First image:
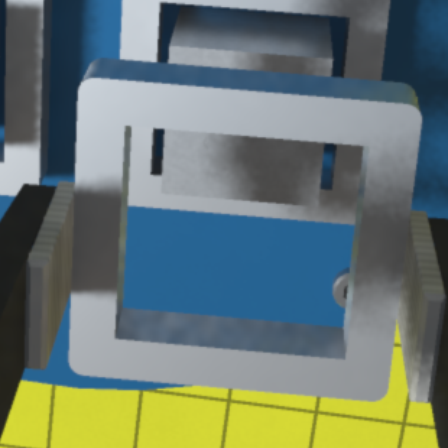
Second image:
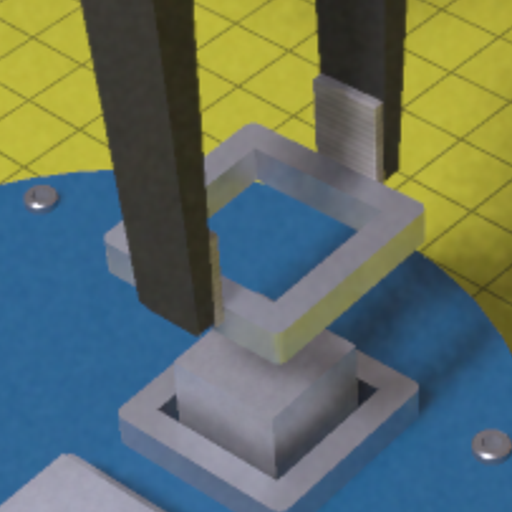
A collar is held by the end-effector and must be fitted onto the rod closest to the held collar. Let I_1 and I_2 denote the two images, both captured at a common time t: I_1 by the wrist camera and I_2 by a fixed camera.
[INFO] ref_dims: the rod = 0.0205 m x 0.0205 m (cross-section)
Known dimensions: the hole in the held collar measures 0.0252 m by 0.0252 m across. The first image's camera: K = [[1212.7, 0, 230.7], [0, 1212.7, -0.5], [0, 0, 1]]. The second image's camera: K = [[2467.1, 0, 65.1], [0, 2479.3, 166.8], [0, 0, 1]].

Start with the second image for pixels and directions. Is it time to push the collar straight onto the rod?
Yes. It's lined up and straight, so slide it straight on.
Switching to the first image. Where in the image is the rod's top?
(245, 127)
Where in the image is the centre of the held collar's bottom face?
(240, 217)
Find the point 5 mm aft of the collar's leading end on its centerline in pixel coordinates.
(238, 239)
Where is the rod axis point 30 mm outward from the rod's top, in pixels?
(234, 242)
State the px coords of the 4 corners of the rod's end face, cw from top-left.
(169, 45), (332, 59), (318, 206), (161, 193)
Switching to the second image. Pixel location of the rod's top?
(264, 353)
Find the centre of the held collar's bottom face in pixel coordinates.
(266, 254)
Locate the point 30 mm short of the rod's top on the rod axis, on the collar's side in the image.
(253, 209)
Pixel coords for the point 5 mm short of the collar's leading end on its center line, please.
(264, 229)
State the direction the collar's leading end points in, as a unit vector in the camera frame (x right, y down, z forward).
[0.11, 0.77, 0.63]
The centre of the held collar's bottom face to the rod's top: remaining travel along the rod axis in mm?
21 mm
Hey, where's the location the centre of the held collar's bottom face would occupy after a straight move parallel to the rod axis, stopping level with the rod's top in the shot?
(273, 356)
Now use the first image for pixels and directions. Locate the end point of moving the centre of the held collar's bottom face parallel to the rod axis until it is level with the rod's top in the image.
(247, 139)
